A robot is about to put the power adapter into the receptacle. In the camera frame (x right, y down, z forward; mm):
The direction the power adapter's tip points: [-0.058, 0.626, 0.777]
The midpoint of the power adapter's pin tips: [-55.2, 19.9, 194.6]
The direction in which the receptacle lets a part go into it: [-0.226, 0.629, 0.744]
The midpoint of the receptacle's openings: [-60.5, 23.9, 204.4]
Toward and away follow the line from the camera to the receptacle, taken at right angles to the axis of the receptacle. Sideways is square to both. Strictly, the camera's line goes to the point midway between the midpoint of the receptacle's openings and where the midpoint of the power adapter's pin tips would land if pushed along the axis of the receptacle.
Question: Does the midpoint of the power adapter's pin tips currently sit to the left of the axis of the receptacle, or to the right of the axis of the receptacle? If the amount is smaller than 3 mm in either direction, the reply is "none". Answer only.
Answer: none

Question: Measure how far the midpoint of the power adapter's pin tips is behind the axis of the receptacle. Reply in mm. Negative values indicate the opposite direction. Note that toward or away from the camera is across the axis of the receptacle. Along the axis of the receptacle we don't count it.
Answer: -3.8

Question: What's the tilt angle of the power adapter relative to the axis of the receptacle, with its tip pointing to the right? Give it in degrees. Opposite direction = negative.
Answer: +10
